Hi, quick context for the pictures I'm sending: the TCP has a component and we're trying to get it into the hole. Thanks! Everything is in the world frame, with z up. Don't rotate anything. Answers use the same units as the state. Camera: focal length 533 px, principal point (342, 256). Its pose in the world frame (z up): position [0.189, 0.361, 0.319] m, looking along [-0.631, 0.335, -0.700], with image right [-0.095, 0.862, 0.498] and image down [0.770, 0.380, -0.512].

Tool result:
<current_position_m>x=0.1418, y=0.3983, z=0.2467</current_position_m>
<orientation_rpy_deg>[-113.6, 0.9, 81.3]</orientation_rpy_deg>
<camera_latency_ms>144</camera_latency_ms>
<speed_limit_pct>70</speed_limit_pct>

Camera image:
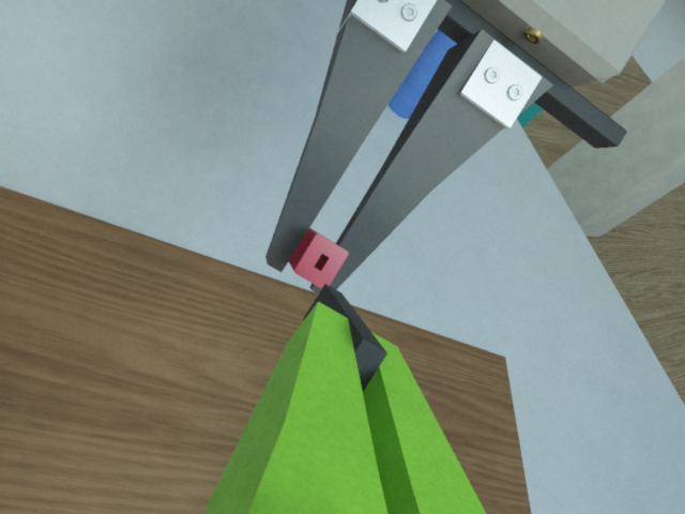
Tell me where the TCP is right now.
x=0.1418, y=0.3983, z=0.2467
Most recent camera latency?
144 ms
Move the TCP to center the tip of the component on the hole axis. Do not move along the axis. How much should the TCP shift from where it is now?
x=-0.0048, y=0.0003, z=0.0049
